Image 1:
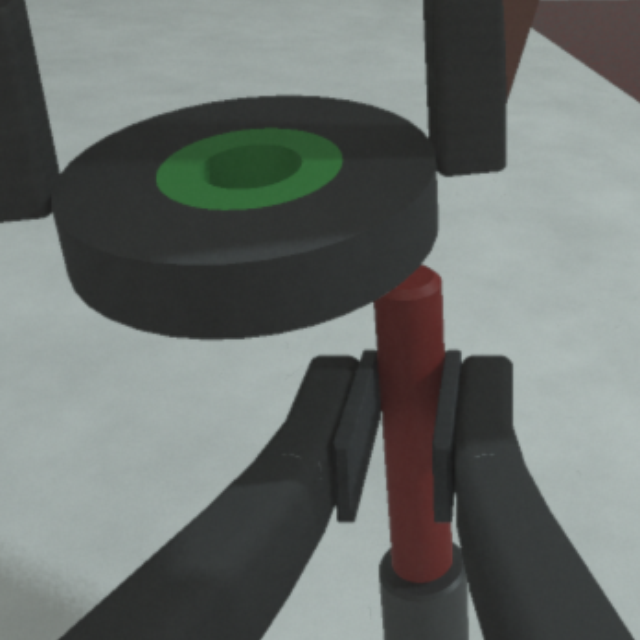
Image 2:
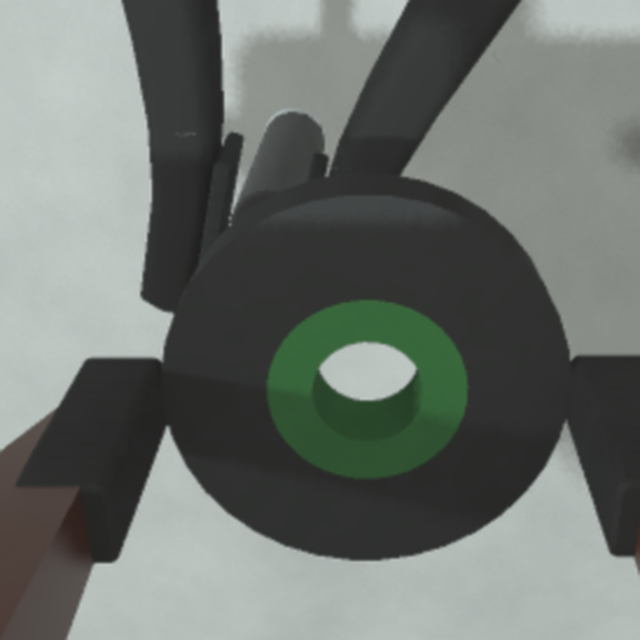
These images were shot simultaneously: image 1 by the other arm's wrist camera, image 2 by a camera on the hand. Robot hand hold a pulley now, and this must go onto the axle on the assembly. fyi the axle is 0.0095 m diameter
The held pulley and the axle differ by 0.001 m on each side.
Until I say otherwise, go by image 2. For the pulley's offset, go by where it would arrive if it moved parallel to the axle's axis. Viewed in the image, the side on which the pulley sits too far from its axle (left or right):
Right
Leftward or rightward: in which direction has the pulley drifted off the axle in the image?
Rightward
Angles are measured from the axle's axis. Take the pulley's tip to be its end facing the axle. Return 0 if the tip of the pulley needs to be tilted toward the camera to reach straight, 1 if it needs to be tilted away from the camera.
0
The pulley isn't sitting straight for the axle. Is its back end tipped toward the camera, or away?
Toward
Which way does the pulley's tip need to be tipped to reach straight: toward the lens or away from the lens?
Toward the lens, by 3°.
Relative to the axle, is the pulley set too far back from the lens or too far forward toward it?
Too far forward toward the lens, 12.4 mm.
